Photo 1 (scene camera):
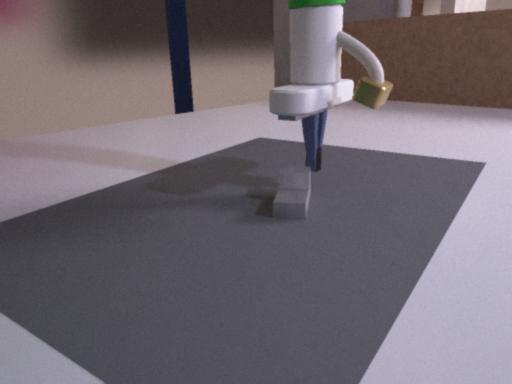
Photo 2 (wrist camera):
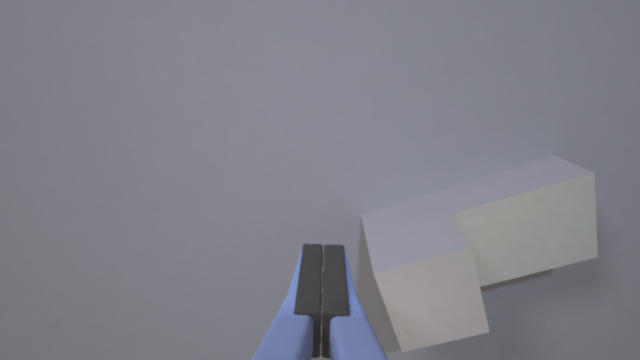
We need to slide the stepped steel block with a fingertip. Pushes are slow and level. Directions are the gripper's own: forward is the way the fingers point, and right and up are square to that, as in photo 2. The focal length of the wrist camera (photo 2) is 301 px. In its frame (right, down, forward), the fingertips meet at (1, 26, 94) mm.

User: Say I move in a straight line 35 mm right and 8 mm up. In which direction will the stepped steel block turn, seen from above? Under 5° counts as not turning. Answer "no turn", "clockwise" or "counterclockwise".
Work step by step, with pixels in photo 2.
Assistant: The push goes from (323, 263) to (439, 245).
In photo 2, it goes mostly right.
The center of mass is at (459, 247). Projected to the push's height, it's at (476, 271).
The push's line passes above the center of mass.
Pushing right, above the center of mass, turns it clockwise.
Answer: clockwise
